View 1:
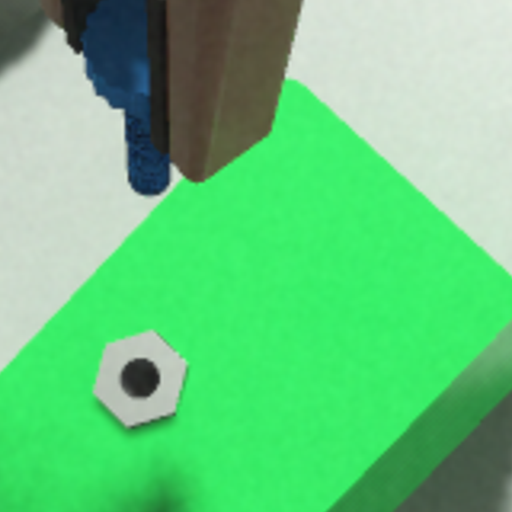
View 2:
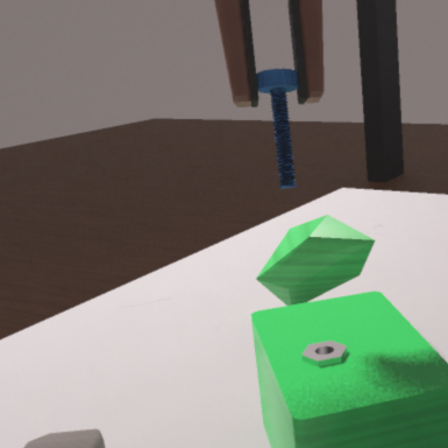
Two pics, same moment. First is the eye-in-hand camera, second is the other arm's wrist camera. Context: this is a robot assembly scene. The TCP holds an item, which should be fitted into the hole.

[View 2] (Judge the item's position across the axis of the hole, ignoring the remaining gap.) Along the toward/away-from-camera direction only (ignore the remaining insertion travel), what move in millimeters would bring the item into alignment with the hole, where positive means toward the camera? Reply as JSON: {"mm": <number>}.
{"mm": 15}
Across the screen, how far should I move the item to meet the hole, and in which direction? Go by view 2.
5 mm to the right
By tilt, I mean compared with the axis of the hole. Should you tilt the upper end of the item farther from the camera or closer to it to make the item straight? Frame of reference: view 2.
closer
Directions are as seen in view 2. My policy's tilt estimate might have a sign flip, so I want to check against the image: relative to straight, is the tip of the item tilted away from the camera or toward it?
The tip is tilted toward the camera.
